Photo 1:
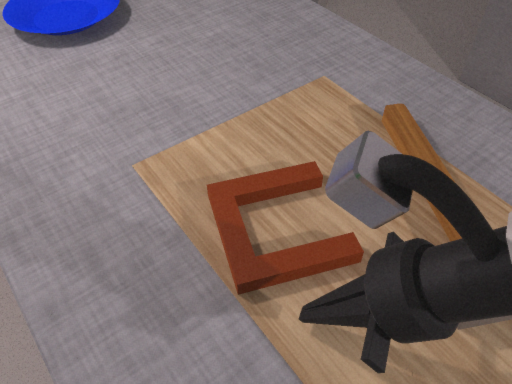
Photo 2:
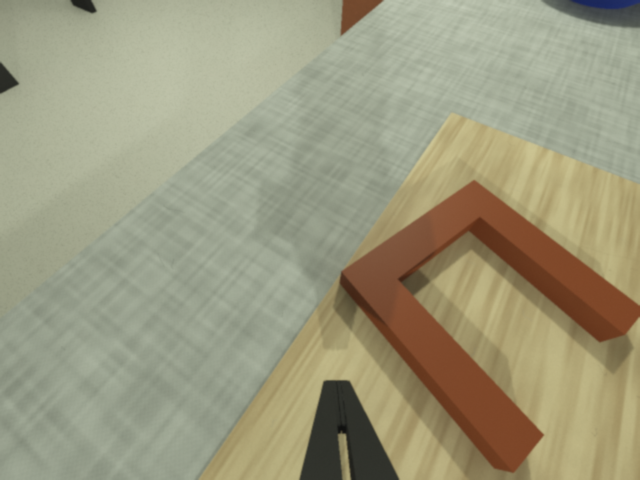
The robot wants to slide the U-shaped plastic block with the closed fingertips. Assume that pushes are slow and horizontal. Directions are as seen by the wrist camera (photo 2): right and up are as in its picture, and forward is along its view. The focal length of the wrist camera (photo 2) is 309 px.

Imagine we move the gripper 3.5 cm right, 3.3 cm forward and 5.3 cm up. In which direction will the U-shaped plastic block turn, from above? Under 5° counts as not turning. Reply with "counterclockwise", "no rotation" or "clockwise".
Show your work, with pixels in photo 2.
The push goes from (336, 383) to (395, 263).
In photo 2, it goes mostly up.
The center of mass is at (466, 281).
The push's line passes left of the center of mass.
Pushing up, left of the center of mass, turns it clockwise.
Answer: clockwise
